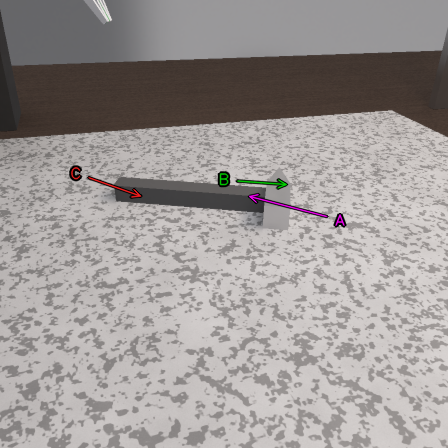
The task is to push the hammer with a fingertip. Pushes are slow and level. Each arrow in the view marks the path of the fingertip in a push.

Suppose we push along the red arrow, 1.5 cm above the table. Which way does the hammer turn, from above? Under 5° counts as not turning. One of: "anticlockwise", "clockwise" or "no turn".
anticlockwise
